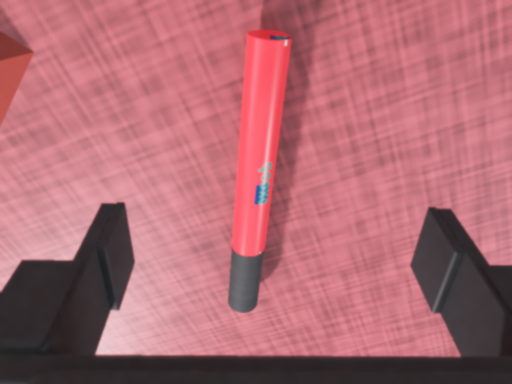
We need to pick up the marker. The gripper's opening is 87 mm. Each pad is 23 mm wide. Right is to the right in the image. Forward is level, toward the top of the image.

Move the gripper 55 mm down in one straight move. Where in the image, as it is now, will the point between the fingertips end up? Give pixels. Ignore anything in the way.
[268, 150]

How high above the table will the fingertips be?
13 mm

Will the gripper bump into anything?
No

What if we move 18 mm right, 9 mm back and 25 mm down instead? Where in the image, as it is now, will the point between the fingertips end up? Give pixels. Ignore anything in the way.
[319, 209]

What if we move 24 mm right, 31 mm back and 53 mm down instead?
[321, 213]

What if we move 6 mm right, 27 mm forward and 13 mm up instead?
[305, 180]

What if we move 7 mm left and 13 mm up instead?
[254, 264]
